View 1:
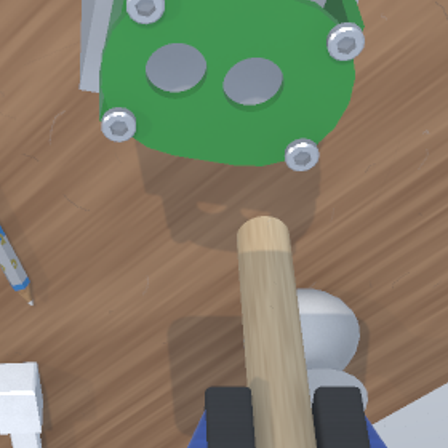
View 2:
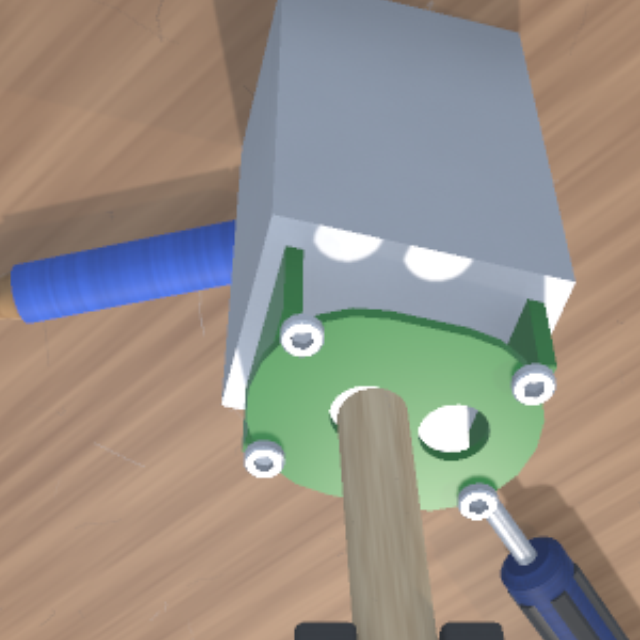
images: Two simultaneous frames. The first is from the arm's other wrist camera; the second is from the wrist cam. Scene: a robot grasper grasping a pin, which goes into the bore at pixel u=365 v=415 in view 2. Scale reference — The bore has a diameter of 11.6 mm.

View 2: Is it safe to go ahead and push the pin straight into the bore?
Not yet. Swing the pin's back end 2.2° left, pivoting on its tip. Move the pin 1 mm left and 18 mm to the far side. Then slide it straight in.
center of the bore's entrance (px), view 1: x=253, y=85
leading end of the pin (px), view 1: x=262, y=237
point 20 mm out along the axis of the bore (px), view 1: x=264, y=148
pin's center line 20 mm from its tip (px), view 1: x=270, y=311
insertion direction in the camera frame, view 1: [-0.04, -0.75, 0.66]
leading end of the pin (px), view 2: x=372, y=416
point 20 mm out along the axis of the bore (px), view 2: x=368, y=498
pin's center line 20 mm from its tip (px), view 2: x=382, y=514
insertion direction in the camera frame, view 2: [0.04, -0.73, 0.68]
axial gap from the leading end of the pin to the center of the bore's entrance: 23 mm
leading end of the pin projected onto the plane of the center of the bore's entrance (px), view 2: x=368, y=321
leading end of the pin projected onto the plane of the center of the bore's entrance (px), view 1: x=251, y=163
